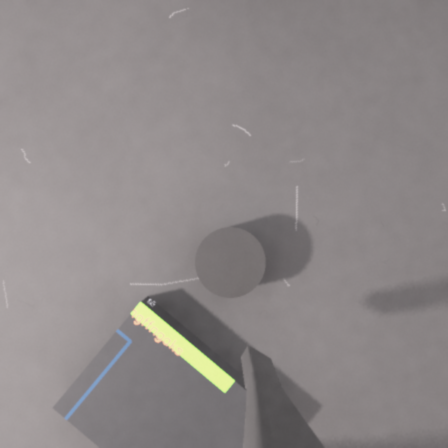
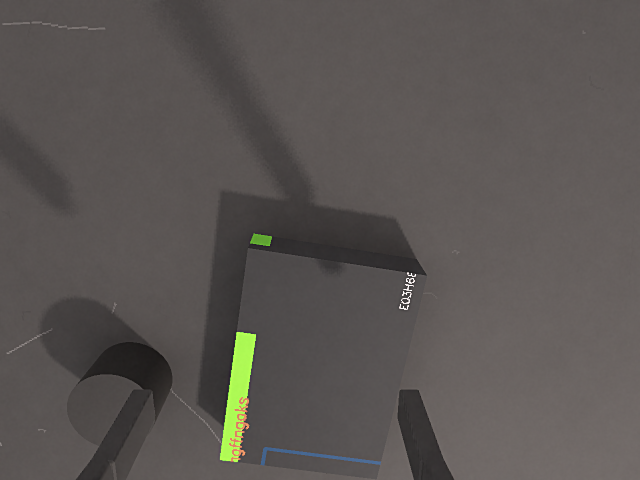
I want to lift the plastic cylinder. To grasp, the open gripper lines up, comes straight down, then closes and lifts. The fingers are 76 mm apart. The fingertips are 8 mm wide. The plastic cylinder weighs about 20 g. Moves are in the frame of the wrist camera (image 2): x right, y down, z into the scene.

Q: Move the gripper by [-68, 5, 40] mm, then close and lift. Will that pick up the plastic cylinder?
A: Yes

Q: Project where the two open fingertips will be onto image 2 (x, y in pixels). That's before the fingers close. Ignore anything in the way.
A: [15, 383] and [209, 383]

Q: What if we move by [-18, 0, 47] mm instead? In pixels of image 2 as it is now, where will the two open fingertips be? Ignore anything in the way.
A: [149, 365] and [336, 365]

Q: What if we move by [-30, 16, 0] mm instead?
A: [58, 454] and [303, 454]

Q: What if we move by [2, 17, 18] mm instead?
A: [176, 437] and [394, 436]

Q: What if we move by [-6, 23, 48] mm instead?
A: [179, 420] and [364, 420]

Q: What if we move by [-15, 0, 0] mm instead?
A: [107, 404] and [351, 403]

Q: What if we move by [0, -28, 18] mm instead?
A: [172, 306] and [389, 307]
